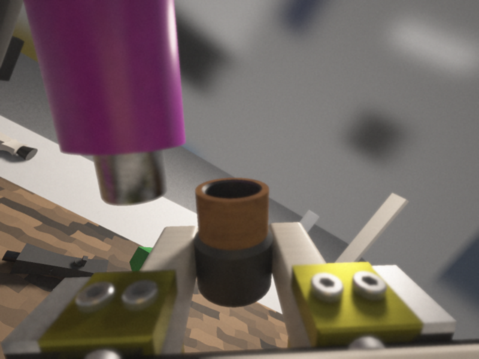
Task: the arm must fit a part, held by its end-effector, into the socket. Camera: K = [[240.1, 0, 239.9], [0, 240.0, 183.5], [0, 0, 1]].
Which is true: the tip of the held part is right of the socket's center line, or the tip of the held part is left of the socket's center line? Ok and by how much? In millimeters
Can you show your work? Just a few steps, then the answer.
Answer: Tip at (136, 194), socket at (232, 187)
Gap along the axis ≈ 1.3 mm
Pushed straight in, it lands at (137, 199)
Its miss has a component of 95.5 px left
Scale that way ≈ 3.74 px/mm
Offset = 95.5 / 3.74 = 25.5 mm
Answer: left, 25.5 mm
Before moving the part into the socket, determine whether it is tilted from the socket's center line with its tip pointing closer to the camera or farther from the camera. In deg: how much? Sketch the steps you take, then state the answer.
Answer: Tip at (136, 194)
30 mm back along its center line: (116, 65)
If it were straight, that would be at (116, 65)
The difference has a component of 0.0 px closer to the camera
At about 1.34 px/mm, that's 0.0 / 1.34 = 0.0 mm
Its back end leans asin(0.0 / 30) = 0° that way
Answer: 0°
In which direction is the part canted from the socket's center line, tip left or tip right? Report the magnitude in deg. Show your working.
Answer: Tip at (136, 194)
30 mm back along its center line: (116, 65)
If it were straight, that would be at (116, 65)
The difference has a component of 0.0 px right
At about 4.96 px/mm, that's 0.0 / 4.96 = 0.0 mm
Its back end leans asin(0.0 / 30) = 0° that way
Answer: 0°
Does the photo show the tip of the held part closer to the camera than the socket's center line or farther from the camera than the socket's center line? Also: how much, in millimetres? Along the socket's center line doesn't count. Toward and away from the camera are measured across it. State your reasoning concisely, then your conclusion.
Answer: Tip at (136, 194), socket at (232, 187)
Gap along the axis ≈ 1.3 mm
Pushed straight in, it lands at (137, 199)
Its miss has a component of 2.5 px closer to the camera
Scale that way ≈ 1.21 px/mm
Offset = 2.5 / 1.21 = 2.1 mm
Answer: closer, 2.1 mm
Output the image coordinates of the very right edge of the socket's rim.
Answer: (258, 185)
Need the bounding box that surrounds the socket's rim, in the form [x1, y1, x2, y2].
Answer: [204, 179, 259, 197]
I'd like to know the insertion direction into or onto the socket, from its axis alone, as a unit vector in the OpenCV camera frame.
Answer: [0.01, 0.95, 0.31]
